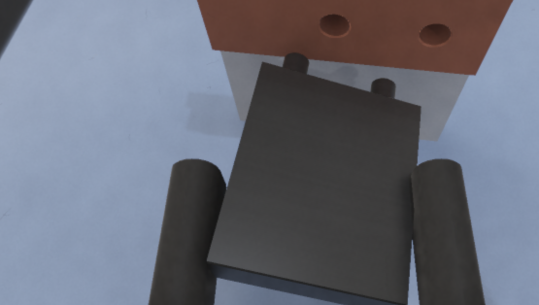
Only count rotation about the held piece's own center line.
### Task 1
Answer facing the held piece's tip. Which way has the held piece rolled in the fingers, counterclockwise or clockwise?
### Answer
counterclockwise
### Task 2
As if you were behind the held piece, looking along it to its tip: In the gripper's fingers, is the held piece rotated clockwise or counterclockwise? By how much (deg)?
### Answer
clockwise, 13°
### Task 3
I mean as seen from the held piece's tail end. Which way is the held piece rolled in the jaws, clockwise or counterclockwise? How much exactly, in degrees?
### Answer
clockwise, 13°
